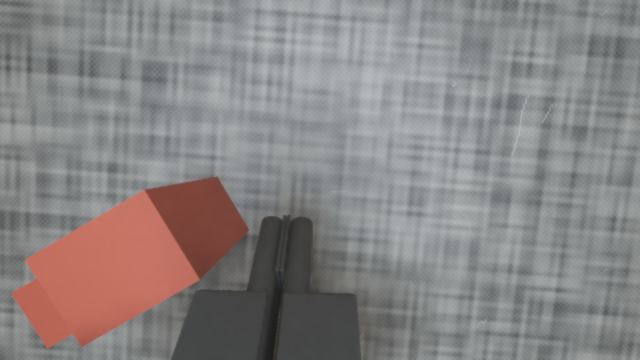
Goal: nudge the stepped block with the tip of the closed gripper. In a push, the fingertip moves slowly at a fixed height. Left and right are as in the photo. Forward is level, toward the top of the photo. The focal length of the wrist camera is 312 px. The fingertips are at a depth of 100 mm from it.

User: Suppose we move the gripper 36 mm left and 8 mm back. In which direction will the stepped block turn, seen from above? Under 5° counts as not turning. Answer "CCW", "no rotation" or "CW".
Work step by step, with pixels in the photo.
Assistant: The push goes from [288, 238] to [178, 261].
In the photo, it goes mostly left.
The center of mass is at [147, 252]. Projected to the push's height, it's at [96, 279].
The push's line passes through the center of mass.
Pushing left, through the center of mass, slides it with almost no turn.
Answer: no rotation
